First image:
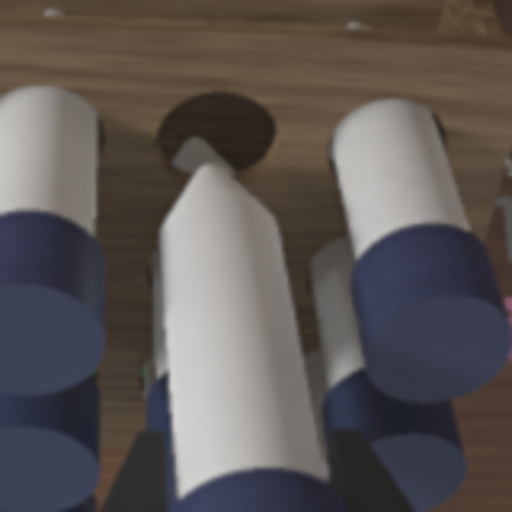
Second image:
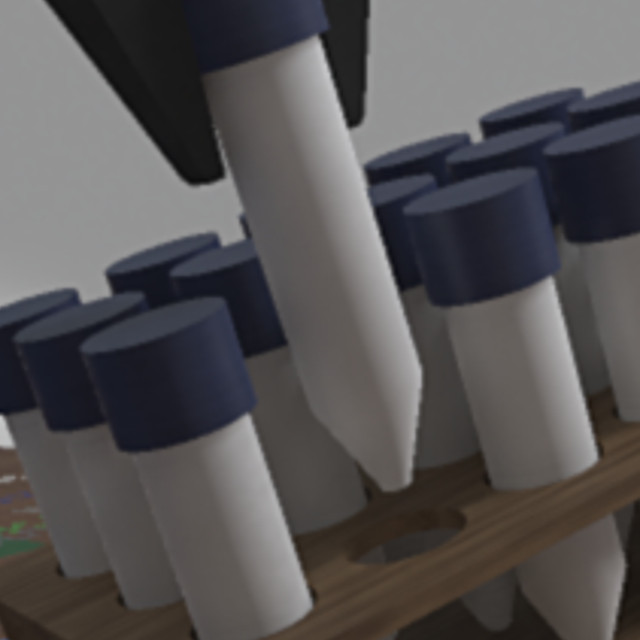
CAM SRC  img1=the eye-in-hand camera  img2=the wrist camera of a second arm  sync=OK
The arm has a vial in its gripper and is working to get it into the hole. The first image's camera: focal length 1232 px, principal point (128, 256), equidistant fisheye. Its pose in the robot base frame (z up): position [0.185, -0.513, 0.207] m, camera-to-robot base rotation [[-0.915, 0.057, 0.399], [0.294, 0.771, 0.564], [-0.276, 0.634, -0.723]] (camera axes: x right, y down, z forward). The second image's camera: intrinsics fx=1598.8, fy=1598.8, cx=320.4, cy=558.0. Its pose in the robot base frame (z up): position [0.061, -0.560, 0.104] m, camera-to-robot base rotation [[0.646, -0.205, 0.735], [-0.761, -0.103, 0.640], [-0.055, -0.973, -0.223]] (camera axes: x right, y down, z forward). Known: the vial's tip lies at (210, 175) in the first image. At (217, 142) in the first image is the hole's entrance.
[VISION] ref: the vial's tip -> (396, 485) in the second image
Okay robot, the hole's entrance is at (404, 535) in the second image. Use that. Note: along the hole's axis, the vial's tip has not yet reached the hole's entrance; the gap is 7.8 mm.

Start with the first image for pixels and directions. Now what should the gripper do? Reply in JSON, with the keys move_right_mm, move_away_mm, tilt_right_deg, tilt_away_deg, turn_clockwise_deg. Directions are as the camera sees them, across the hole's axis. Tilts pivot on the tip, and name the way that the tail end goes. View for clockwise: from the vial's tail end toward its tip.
{"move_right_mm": 1.6, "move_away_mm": -0.4, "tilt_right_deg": -2, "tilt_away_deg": 1, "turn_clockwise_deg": 0}
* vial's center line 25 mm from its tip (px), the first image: (225, 285)
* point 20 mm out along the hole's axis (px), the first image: (225, 224)
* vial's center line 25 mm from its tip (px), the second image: (346, 331)
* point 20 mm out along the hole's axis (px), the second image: (367, 414)
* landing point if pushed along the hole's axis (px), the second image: (410, 531)
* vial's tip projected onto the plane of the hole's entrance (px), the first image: (207, 145)
